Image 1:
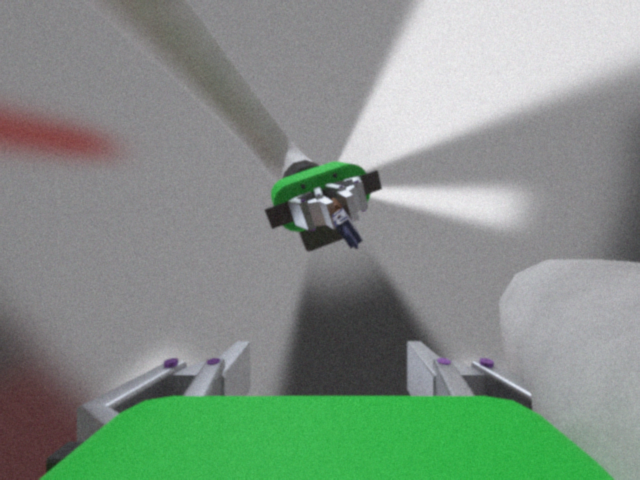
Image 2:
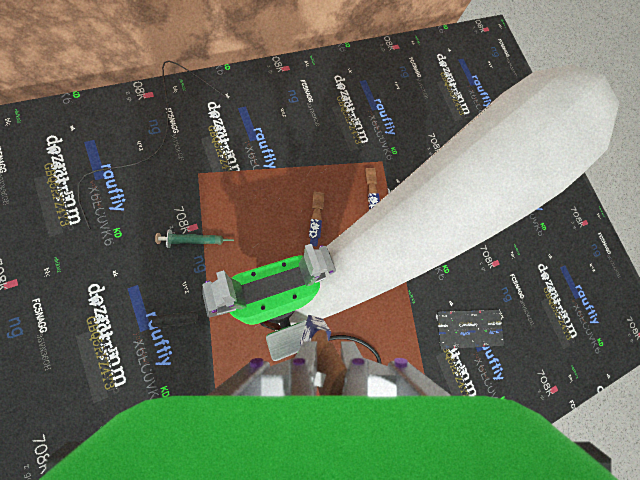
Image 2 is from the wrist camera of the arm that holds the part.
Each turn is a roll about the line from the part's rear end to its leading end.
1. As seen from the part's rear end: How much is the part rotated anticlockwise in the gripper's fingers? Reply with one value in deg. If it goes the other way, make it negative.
-17
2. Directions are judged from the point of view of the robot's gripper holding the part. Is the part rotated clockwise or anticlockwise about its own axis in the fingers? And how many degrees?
17° clockwise
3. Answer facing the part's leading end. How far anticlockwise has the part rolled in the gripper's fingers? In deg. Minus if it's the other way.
17
